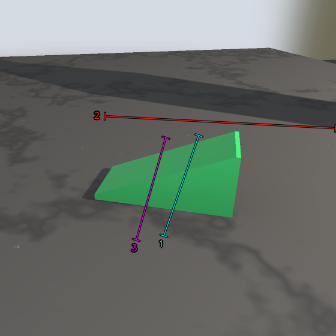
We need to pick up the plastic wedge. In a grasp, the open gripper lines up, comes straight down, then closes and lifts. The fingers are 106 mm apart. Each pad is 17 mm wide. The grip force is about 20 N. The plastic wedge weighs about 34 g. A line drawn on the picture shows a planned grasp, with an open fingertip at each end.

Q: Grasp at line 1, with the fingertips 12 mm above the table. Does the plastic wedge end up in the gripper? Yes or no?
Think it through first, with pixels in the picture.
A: Open fingertips: [163, 235] and [198, 135]
Way in: clear.
The fingers overlap it by 13 mm from their tips.
Width at the pads: 32 mm
Once gripped, the pads press on it head-on.
Weight: about 34 g
Center of mass: [184, 175], 1 mm horizontally from the middle of where it's gripped
The pads can hold that.
Answer: Yes
